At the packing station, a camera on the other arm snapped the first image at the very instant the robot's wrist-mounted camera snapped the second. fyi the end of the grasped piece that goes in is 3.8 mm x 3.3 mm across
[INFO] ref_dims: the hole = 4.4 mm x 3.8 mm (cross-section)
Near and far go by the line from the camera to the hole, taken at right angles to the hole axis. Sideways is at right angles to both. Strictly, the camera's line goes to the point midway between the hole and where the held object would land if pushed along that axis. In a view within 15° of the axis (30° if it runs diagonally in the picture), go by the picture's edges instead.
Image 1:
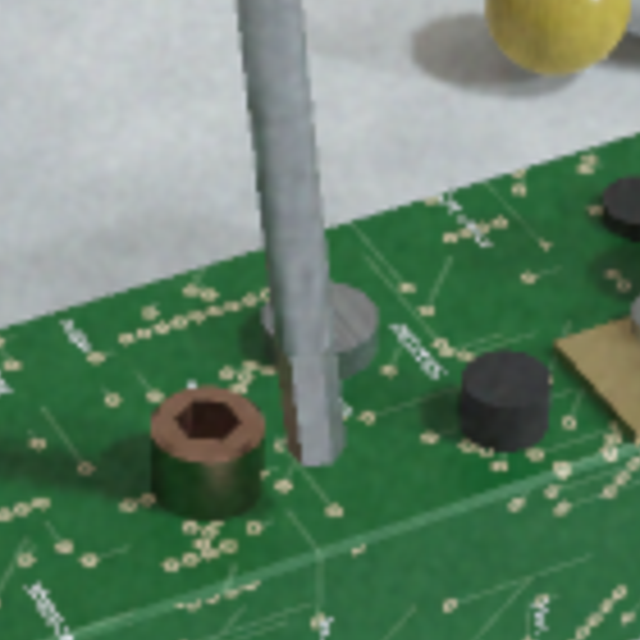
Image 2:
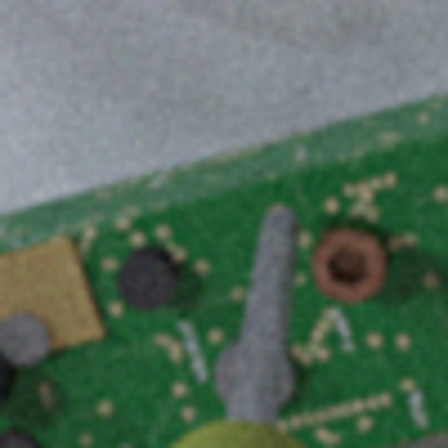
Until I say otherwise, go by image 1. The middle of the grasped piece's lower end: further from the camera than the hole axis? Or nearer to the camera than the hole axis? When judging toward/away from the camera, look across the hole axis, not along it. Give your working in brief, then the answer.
Image 1: tip at [316, 449], hole at [207, 420]
Image 2: tip at [282, 224], hole at [347, 267]
Let g be the gap along the axis, d the offset away from image 1's camera, and s the offset to the right in image 1
s ≈ 7.1 mm
In image 1 it looks -1.8 mm out along the axis: 0.76 g + 0.65 d - 0.01 s = -1.8
In image 2 it looks -1.4 mm out along the axis: 0.33 g + 0.93 d + 0.18 s = -1.4
Solving: g = 0.3 mm, d = -3.0 mm
So: nearer

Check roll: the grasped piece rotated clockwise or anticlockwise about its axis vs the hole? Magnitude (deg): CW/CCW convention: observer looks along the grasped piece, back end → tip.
Hard to tell from this view: somewhere between 0° and 28° anticlockwise. I'd look again from closer, or from another side.

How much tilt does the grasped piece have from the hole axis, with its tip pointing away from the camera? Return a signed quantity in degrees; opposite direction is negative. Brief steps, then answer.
If it were straight, the grasped piece would be seen about 49° from end-on
It's seen about 45° from end-on
Its back end leans 49 - 45 = 4° nearer to the camera, so its tip points further from the camera
So: 4

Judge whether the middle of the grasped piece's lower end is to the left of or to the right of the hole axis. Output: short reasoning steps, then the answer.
Tip at [316, 449], hole at [207, 420]
Gap along the axis ≈ 0.3 mm
Pushed straight in, it lands at [316, 453]
Its miss has a component of 110.0 px to the right
Scale that way ≈ 15.58 px/mm
Offset = 110.0 / 15.58 = 7.1 mm
So: right

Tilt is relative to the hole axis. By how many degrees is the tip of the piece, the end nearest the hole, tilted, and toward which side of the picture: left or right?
6° to the right

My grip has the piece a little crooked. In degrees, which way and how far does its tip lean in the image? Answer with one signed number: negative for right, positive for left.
-6°
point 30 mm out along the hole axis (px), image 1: [212, 35]
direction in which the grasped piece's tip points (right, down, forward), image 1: [0.12, 0.69, 0.72]
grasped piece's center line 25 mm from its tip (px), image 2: [271, 291]
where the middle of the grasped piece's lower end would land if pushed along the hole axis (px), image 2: [282, 223]

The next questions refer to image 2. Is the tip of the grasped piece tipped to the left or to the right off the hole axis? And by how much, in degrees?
5° left

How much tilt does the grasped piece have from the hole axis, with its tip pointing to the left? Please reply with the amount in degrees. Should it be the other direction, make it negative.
5
